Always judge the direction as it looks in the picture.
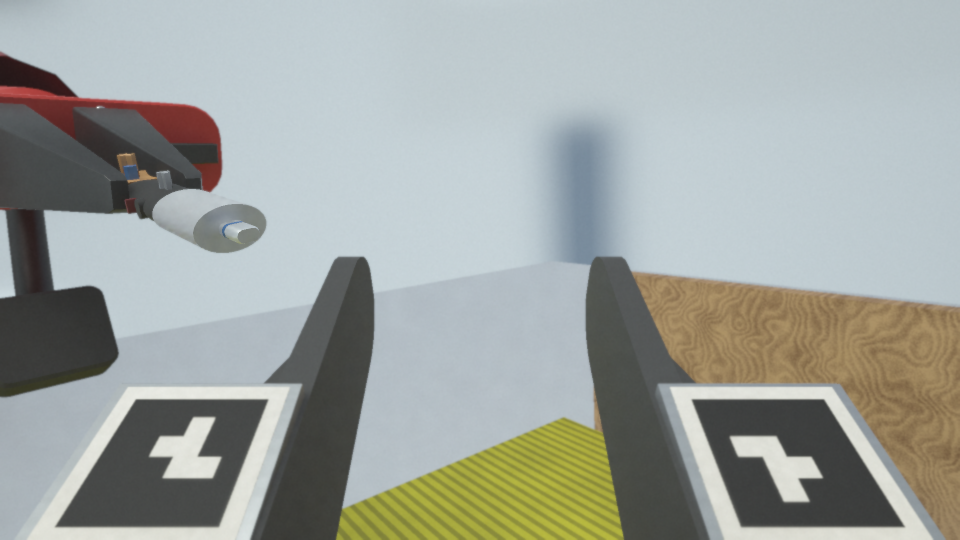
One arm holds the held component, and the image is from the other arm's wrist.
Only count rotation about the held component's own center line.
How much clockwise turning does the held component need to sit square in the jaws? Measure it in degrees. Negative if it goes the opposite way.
7.0
